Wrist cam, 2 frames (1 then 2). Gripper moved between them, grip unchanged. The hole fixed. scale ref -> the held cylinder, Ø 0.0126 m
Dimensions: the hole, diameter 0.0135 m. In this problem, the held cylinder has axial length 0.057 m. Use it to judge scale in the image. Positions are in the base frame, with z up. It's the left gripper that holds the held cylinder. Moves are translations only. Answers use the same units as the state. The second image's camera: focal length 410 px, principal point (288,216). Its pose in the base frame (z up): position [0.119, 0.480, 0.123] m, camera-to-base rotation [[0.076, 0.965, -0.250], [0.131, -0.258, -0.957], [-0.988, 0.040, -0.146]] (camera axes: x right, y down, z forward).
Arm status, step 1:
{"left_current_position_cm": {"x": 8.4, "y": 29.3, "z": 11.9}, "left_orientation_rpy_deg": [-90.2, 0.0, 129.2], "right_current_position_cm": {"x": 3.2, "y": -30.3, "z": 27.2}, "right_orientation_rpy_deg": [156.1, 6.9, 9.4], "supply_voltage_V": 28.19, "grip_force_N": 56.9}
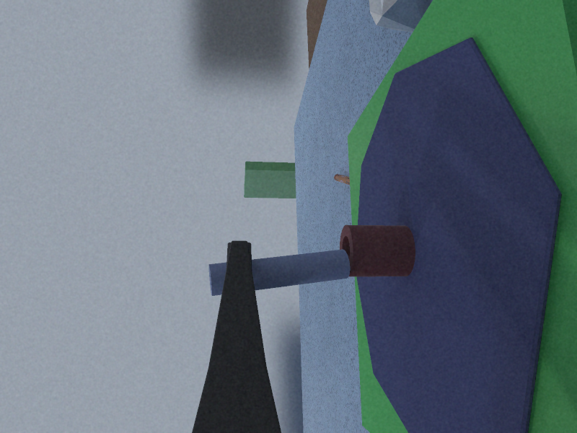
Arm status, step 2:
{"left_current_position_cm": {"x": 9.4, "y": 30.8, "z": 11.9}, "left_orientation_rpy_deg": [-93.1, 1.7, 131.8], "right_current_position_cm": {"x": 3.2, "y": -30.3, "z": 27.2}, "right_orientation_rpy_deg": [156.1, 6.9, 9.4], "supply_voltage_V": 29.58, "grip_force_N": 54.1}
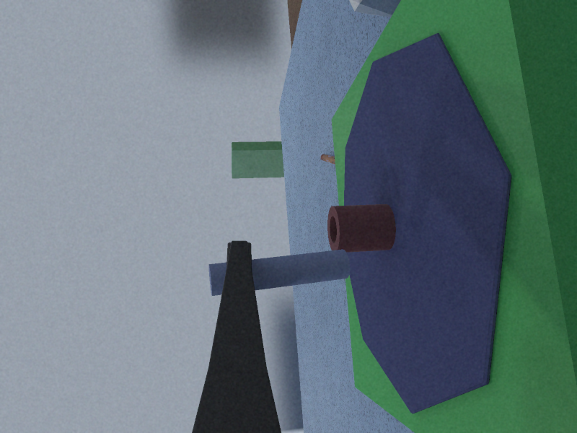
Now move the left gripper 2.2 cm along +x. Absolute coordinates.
{"x": 11.6, "y": 30.8, "z": 11.9}
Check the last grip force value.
54.1 N
